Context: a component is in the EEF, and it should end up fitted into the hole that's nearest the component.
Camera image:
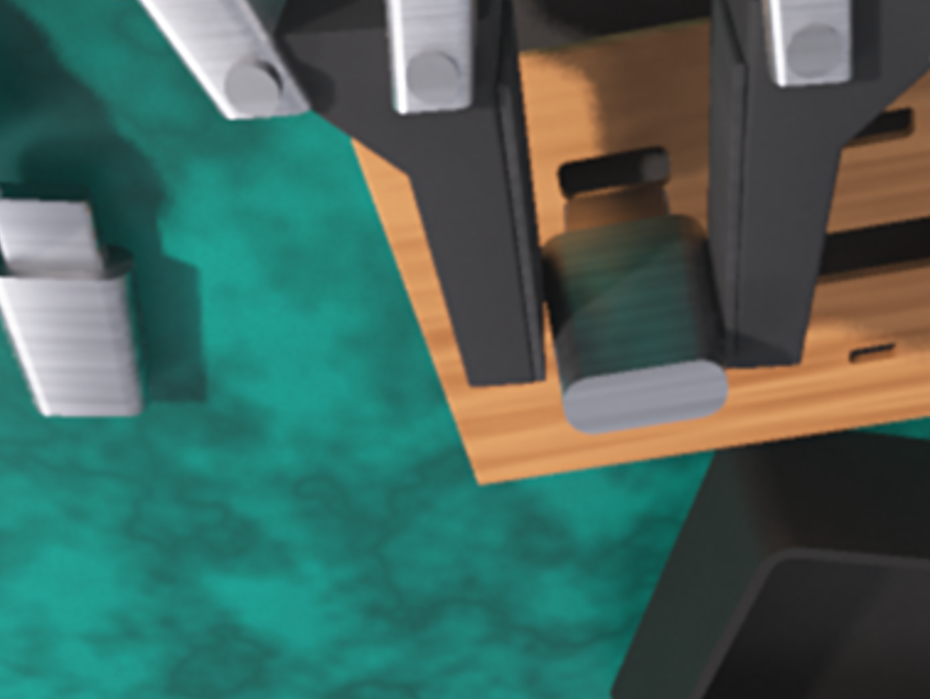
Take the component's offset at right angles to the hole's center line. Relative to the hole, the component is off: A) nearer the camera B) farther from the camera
B
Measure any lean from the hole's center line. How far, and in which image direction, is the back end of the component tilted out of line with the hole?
2° to the right
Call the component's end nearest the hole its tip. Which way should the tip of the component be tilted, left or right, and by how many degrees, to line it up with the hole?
Right, 2 degrees
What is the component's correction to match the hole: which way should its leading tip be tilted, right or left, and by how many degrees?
Right, 2 degrees
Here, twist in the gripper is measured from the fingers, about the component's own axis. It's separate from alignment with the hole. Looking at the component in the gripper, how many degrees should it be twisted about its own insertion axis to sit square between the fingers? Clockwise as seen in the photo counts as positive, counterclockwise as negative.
5°
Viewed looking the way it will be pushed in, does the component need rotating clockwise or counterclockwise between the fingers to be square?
clockwise
